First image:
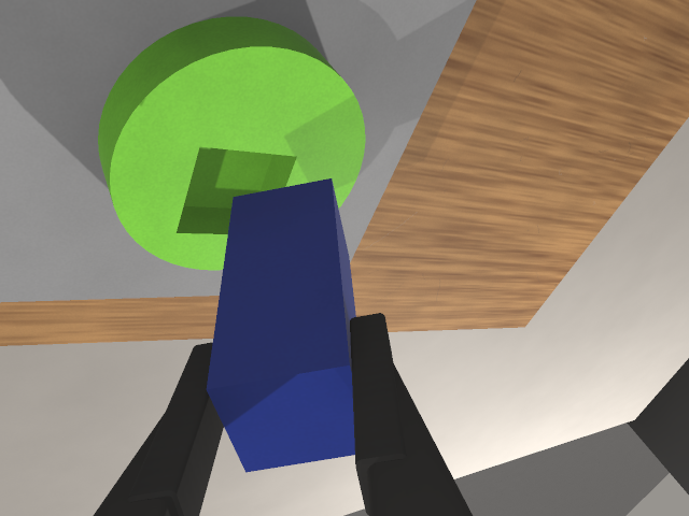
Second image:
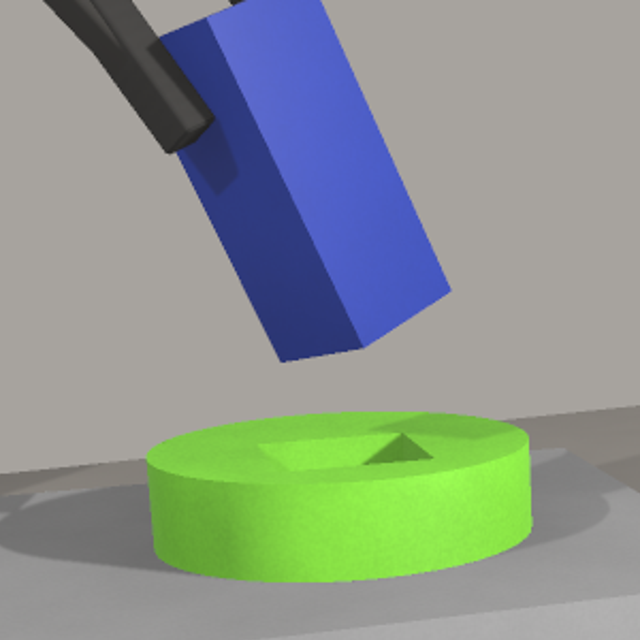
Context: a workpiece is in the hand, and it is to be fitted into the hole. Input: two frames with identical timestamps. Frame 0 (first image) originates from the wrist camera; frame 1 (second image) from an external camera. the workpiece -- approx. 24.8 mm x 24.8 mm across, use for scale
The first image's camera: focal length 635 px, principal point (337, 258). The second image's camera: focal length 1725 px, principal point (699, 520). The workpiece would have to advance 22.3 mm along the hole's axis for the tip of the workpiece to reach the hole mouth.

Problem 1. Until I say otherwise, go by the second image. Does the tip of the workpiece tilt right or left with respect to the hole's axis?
right
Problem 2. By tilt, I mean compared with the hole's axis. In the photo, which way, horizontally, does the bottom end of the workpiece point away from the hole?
Right
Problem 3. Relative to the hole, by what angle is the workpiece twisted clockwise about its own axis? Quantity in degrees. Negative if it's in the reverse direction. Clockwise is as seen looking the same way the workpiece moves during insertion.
-31
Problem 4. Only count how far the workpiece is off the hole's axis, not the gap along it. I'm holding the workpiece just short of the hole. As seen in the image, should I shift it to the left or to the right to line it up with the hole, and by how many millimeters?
To the left, 6 mm
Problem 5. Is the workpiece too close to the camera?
No.
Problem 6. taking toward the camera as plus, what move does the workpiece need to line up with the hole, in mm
+7 mm
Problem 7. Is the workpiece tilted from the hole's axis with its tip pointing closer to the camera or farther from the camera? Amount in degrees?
farther, 5 deg
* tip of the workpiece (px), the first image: (293, 228)
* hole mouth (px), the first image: (236, 194)
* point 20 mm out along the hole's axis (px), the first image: (260, 240)
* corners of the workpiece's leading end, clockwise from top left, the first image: (233, 196), (331, 178), (349, 256), (259, 273)
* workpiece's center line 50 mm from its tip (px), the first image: (293, 374)
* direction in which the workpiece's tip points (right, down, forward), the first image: [-0.06, -0.61, 0.79]
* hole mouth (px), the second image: (343, 451)
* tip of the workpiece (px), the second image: (366, 327)
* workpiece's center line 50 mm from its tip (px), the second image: (247, 75)
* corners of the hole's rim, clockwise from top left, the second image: (256, 444), (402, 432), (435, 458), (278, 472)
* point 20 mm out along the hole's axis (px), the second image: (337, 345)
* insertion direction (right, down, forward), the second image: [0.01, 0.97, 0.24]
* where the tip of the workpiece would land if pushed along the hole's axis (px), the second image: (373, 442)
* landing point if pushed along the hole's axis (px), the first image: (264, 178)
